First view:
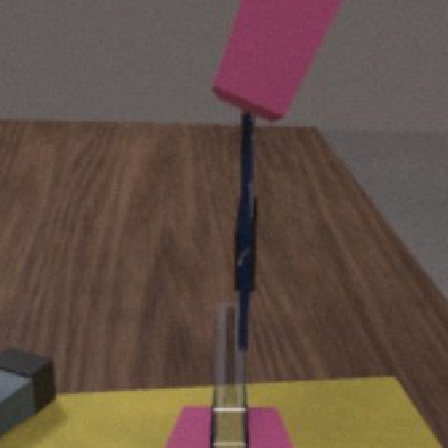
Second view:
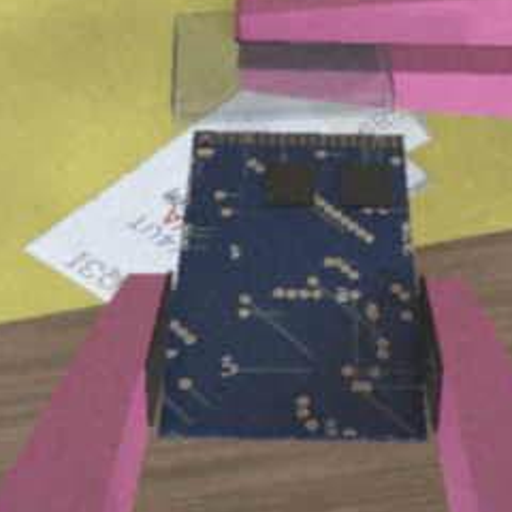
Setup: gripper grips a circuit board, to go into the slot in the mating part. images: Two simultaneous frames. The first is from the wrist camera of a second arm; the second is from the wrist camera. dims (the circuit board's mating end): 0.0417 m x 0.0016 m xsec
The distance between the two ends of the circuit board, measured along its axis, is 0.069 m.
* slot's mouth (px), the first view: (230, 349)
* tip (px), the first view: (246, 307)
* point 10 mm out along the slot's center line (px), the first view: (230, 305)
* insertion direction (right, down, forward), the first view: [-0.02, 0.88, 0.48]
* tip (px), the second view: (298, 134)
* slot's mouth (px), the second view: (283, 110)
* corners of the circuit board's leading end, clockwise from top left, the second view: (194, 129), (402, 133), (402, 139), (195, 135)
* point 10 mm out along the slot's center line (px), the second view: (285, 143)
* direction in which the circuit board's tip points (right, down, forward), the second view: [0.01, -0.71, 0.70]
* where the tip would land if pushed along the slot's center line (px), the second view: (296, 98)
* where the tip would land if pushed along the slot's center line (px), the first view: (245, 355)

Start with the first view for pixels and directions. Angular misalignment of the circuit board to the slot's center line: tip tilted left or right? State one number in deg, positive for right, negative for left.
0

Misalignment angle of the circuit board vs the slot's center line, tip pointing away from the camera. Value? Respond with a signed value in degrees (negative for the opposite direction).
-4

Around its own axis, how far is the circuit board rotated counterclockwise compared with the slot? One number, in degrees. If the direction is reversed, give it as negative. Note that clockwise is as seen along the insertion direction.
-2

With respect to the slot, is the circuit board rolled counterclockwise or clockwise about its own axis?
clockwise

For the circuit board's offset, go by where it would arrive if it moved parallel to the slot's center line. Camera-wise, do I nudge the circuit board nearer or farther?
farther

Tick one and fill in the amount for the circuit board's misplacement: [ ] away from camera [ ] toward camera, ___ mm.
Toward camera, 3 mm

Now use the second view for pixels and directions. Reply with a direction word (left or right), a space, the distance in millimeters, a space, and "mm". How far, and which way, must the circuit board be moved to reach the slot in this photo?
left 3 mm

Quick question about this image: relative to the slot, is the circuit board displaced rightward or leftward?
It's displaced rightward.
